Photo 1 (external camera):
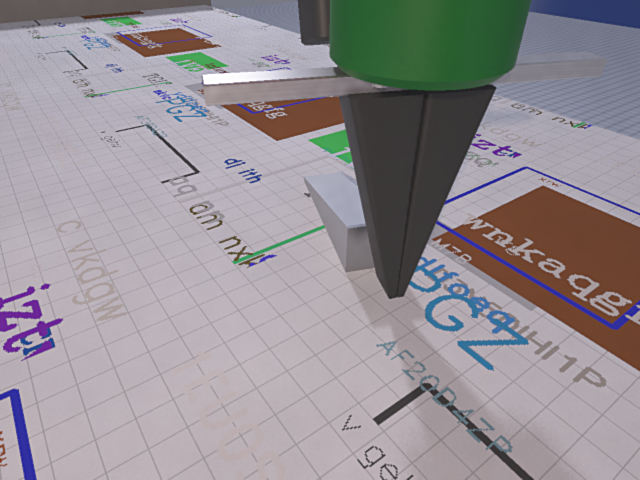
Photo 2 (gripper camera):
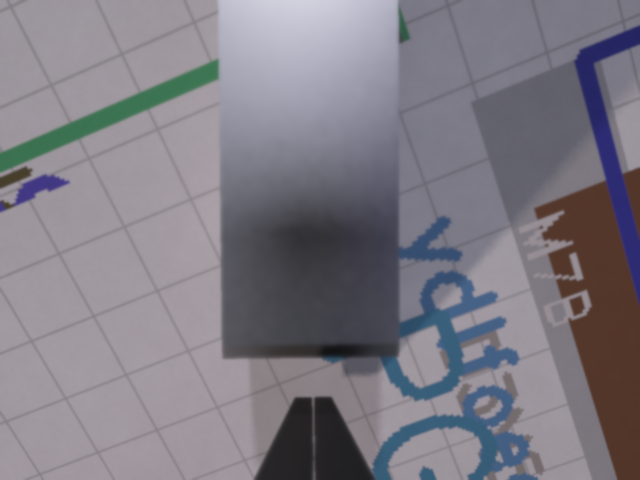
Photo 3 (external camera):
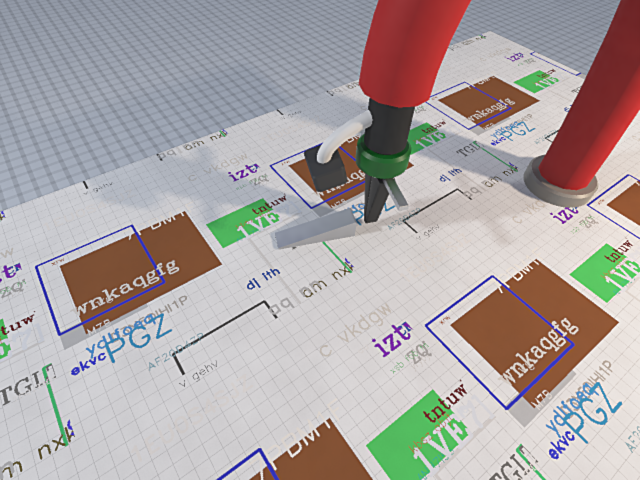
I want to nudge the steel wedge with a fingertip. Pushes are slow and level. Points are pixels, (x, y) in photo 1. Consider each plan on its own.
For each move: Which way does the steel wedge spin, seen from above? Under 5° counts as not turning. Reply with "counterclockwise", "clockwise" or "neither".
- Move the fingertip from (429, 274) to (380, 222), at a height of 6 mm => neither
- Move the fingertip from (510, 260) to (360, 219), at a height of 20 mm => clockwise
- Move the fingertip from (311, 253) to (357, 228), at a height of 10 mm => counterclockwise
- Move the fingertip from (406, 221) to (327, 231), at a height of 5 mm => clockwise
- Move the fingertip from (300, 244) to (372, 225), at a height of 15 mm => counterclockwise
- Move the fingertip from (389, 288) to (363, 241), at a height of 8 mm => neither
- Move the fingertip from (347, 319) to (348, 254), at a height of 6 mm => neither
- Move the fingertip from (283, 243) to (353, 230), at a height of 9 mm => counterclockwise
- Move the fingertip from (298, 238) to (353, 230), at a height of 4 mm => counterclockwise
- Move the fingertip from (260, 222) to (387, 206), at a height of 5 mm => clockwise
